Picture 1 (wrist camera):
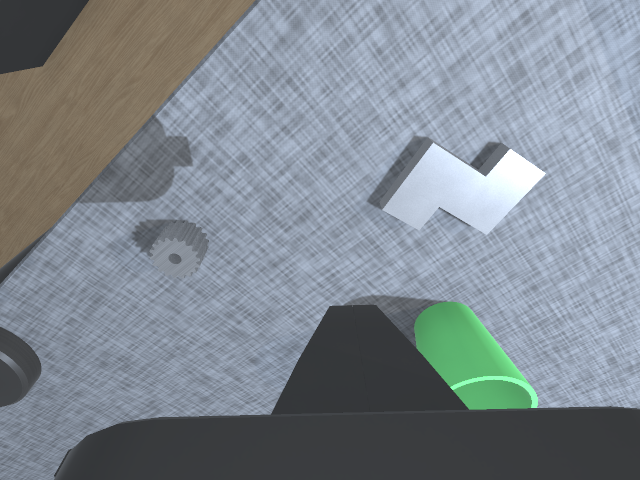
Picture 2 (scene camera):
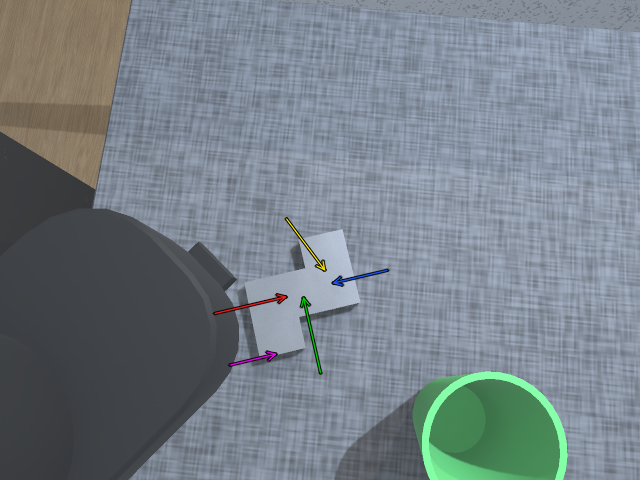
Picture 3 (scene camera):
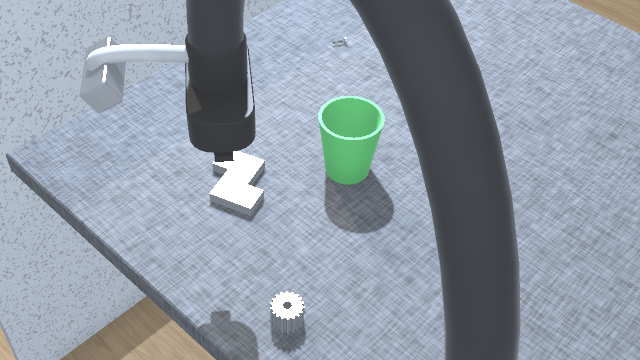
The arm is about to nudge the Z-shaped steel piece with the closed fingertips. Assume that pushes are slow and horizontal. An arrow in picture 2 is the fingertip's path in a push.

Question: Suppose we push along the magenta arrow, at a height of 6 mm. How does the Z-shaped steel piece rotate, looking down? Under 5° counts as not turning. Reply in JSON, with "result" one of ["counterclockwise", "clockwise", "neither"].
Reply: {"result": "counterclockwise"}
